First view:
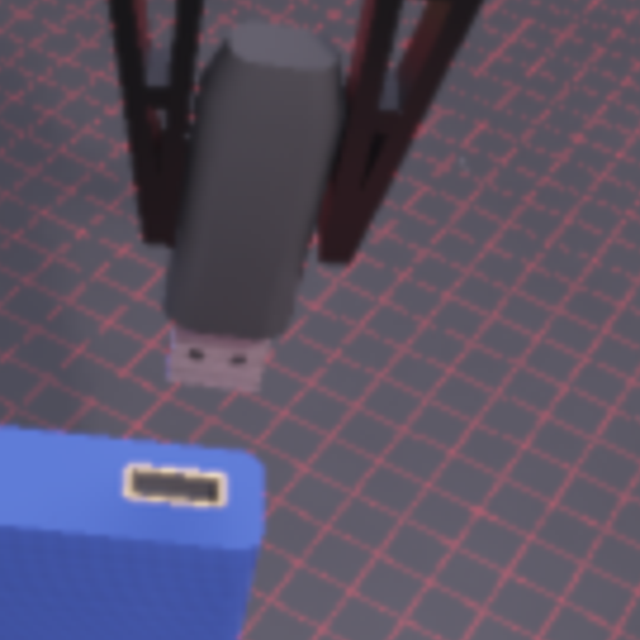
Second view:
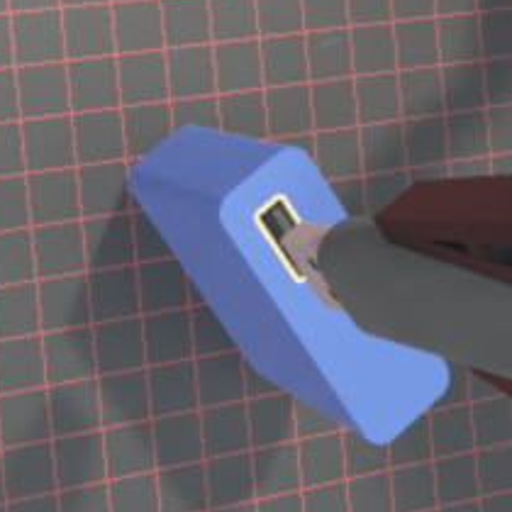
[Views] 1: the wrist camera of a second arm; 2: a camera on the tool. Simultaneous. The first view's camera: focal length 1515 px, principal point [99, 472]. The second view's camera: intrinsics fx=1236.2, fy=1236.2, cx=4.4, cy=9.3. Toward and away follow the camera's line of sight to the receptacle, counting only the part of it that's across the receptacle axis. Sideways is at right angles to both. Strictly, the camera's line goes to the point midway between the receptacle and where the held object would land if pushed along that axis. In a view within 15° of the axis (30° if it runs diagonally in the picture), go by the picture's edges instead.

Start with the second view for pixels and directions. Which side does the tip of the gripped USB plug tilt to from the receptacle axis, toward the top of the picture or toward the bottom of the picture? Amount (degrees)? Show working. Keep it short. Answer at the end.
Tip at [312, 264]
30 mm back along its center line: [450, 296]
If it were straight, that would be at [443, 314]
The difference has a component of 20.3 px toward the top of the picture
At about 8.62 px/mm, that's 20.3 / 8.62 = 2.4 mm
Its back end leans asin(2.4 / 30) = 5° that way, so its tip points toward the bottom of the picture
=> 5° down
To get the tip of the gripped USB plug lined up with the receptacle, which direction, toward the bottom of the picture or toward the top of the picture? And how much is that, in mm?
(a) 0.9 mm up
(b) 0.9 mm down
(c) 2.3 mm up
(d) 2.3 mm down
c
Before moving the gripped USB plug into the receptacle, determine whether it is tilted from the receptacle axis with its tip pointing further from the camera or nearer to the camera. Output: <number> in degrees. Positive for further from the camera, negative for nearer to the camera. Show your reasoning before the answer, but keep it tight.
If it were straight, the gripped USB plug would be seen about 31° from end-on
It's seen about 32° from end-on
Its back end leans 32 - 31 = 1° further from the camera, so its tip points nearer to the camera
=> -1
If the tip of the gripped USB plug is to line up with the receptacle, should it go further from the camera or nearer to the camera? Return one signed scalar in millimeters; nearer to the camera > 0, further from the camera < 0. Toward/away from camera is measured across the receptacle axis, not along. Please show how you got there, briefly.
The second view: tip at [312, 264], receptacle at [289, 238]
The first view: tip at [211, 374], receptacle at [175, 486]
Let g be the gap along the axis, d the offset away from the second view's camera, and s the offset downward in the second view
s ≈ 2.3 mm
In the second view it looks 4.0 mm out along the axis: 0.5 g + 0.87 d - 0.01 s = 4.0
In the first view it looks 14.8 mm out along the axis: 0.68 g - 0.44 d + 0.59 s = 14.8
Solving: g = 16.6 mm, d = -4.9 mm
=> -4.9
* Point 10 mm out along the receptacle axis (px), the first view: [182, 434]
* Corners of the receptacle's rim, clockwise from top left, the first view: [131, 468], [220, 478], [219, 504], [129, 494]
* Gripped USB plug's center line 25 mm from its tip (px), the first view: [243, 230]
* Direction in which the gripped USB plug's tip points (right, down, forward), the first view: [-0.09, 0.62, 0.78]
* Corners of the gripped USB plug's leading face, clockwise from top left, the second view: [278, 240], [301, 220], [346, 287], [324, 308]
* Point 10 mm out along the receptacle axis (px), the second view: [323, 250]
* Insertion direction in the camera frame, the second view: [-0.27, 0.00, 0.96]
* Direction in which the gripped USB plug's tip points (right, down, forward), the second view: [-0.30, 0.07, 0.95]
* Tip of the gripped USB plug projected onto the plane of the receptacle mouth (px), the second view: [257, 242]
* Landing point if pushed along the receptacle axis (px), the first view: [197, 463]
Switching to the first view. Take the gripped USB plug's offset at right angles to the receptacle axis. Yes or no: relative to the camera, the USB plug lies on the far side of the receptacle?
Yes
